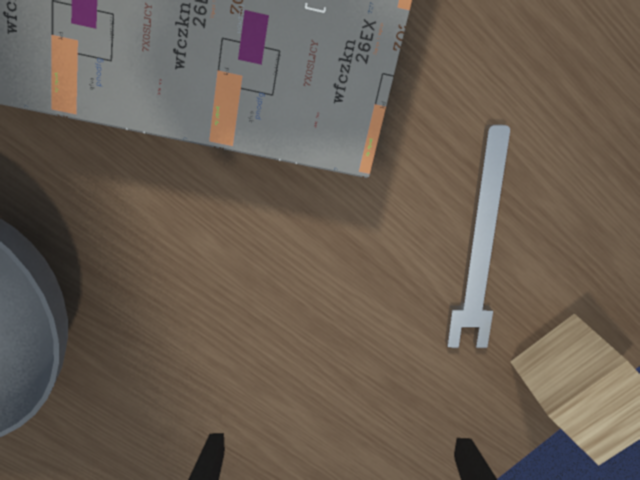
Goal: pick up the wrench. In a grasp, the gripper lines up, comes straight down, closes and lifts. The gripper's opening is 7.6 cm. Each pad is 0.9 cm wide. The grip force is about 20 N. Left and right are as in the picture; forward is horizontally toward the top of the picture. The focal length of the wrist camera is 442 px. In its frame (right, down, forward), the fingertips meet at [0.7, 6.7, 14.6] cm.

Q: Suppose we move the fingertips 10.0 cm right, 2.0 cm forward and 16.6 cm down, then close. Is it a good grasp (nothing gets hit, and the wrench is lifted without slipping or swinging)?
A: Yes.

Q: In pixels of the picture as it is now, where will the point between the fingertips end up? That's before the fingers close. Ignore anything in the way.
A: [477, 227]

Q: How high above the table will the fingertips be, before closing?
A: 0.3 cm

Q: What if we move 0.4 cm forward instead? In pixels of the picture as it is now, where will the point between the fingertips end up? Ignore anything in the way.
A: [340, 434]
